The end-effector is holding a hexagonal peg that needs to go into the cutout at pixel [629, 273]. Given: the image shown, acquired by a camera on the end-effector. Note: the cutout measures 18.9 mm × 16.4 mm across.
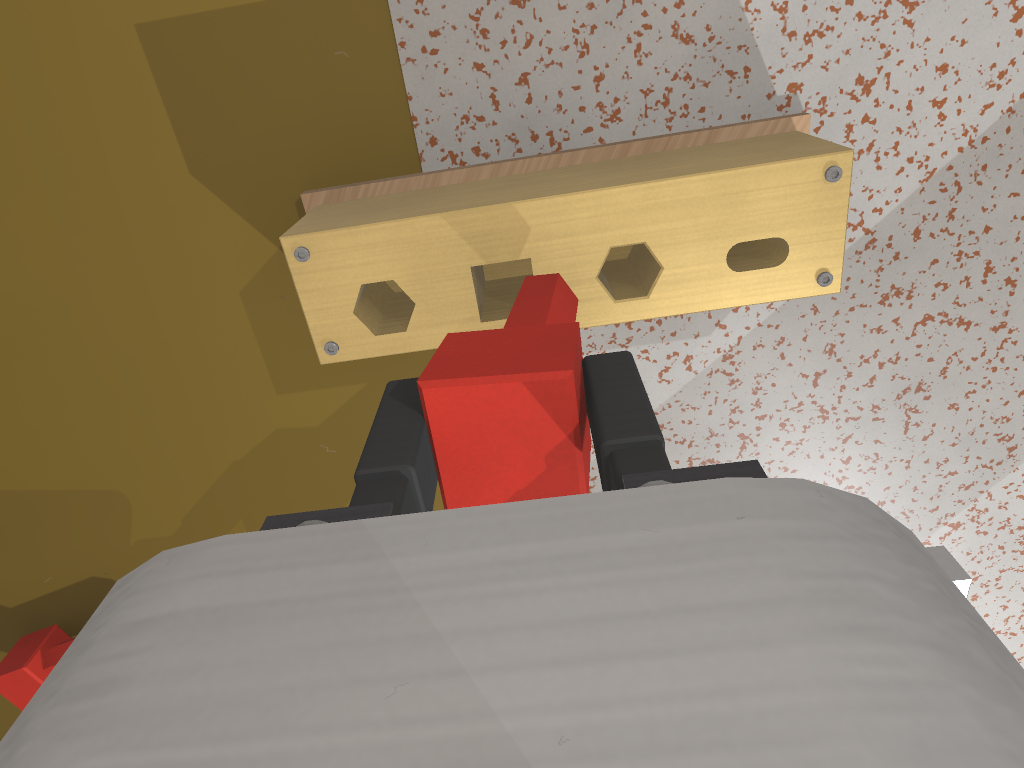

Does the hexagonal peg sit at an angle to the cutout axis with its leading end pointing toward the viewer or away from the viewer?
Away
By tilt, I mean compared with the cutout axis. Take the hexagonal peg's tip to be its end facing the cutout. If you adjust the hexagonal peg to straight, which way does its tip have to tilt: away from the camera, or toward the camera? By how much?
Toward the camera, 6 degrees
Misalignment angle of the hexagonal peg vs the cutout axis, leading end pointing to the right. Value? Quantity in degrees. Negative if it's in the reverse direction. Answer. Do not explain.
+6
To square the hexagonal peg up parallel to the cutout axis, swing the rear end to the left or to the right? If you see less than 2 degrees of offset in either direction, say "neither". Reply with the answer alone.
Right
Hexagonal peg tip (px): x=545, y=302
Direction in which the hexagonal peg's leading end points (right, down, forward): [0.13, -0.42, 0.90]
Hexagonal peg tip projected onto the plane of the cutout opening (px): x=543, y=287
